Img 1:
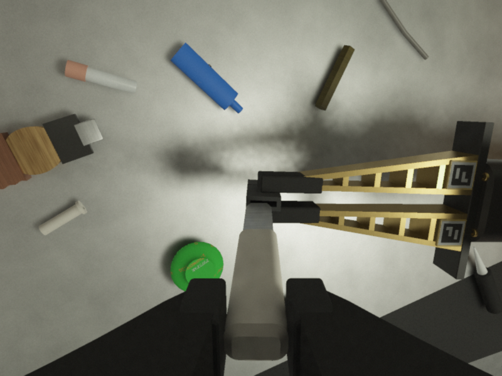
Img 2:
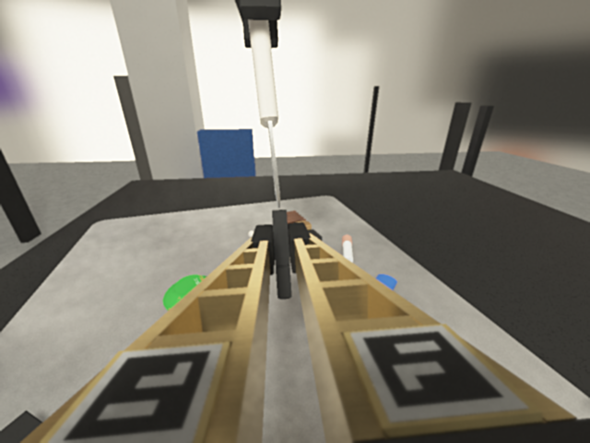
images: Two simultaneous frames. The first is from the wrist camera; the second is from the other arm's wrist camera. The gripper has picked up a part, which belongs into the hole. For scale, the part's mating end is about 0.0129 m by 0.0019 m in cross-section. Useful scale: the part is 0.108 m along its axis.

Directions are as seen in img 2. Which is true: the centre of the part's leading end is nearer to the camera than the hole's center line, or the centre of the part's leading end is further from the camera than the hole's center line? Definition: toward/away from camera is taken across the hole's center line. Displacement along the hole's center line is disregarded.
further

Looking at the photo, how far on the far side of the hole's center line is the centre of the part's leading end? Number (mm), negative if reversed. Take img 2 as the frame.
2.6
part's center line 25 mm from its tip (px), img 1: (258, 220)

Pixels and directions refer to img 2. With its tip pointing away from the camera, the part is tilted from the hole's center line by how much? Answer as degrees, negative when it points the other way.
-0.8
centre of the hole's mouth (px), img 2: (279, 210)
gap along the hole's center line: 1.2 mm

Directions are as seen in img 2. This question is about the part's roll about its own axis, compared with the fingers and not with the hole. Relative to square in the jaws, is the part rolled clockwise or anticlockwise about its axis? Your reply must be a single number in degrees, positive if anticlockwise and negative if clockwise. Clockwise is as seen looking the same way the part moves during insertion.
0.0
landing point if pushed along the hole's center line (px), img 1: (258, 203)
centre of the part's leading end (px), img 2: (279, 207)
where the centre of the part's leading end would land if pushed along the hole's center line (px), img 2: (279, 210)
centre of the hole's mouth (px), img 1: (263, 203)
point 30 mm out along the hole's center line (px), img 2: (275, 155)
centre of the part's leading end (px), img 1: (258, 203)
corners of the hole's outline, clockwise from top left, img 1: (250, 200), (276, 201), (276, 207), (249, 205)

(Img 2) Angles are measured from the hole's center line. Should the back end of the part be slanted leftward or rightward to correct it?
It should be slanted rightward.

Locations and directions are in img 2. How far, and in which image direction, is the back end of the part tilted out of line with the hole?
2.8° to the left
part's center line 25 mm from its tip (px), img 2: (274, 163)
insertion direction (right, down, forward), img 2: [0.06, 0.99, 0.08]
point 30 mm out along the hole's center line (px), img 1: (265, 220)
